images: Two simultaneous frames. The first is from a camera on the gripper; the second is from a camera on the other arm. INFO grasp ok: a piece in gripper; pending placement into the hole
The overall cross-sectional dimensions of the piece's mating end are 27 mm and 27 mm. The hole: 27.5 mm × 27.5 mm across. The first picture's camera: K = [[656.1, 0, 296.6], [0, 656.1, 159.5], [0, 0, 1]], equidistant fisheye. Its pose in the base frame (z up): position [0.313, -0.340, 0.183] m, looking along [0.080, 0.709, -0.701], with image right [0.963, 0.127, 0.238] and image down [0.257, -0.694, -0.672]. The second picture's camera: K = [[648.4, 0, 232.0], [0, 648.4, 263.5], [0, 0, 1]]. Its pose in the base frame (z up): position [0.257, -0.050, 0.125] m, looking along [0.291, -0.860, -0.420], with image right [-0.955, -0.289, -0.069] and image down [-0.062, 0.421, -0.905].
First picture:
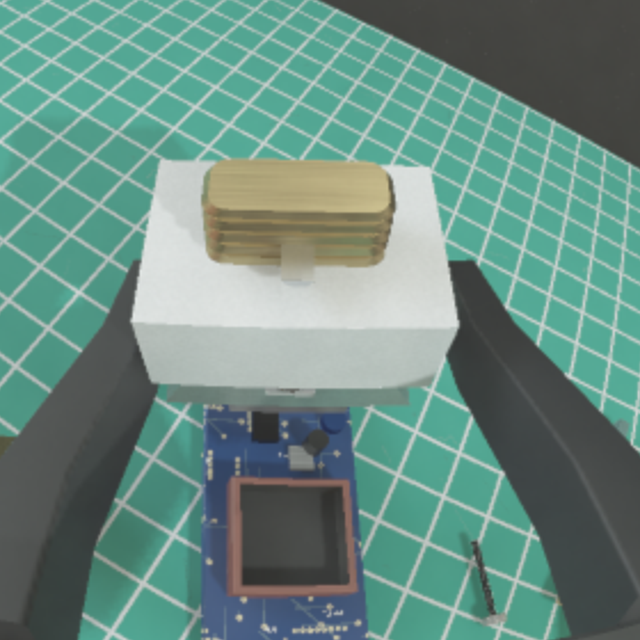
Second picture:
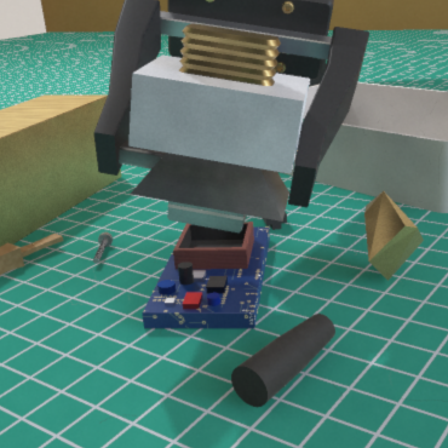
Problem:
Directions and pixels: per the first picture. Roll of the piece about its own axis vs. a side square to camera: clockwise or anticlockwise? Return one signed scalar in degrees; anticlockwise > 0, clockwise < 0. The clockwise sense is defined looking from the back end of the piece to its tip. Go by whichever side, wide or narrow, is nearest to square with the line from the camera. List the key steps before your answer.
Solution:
Across its tip, its midline runs from (235, 362) to (340, 364)
Square to the camera, that would run from (235, 360) to (340, 367)
So it's rolled about 3° anticlockwise
=> 3
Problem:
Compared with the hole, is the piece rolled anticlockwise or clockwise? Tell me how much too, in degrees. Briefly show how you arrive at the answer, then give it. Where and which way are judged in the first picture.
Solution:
Across its tip, its midline runs from (235, 362) to (340, 364)
Matched to the hole, that would run from (235, 364) to (339, 362)
So it's rolled about 2° clockwise
=> clockwise, 2°
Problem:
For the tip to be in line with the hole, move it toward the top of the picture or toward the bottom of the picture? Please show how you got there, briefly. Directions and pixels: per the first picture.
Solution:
Tip at (287, 364), hole at (294, 534)
Gap along the axis ≈ 24.6 mm
Pushed straight in, it lands at (267, 401)
Its miss has a component of 131.9 px toward the top of the picture
Scale that way ≈ 3.51 px/mm
Offset = 131.9 / 3.51 = 37.6 mm
=> down
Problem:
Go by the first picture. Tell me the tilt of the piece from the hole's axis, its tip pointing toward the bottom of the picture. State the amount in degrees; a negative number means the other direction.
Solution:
1
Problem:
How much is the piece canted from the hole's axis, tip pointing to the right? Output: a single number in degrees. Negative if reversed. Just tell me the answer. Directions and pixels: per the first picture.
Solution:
11
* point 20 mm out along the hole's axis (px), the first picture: (315, 519)
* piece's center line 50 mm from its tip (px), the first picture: (295, 240)
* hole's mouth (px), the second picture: (214, 235)
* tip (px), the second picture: (210, 213)
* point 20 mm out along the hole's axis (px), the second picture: (210, 192)
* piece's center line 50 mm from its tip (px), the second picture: (226, 78)
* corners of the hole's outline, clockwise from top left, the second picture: (189, 224), (248, 223), (242, 247), (178, 248)
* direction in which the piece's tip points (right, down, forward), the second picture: [-0.12, 0.88, 0.46]
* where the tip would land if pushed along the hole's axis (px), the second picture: (216, 272)
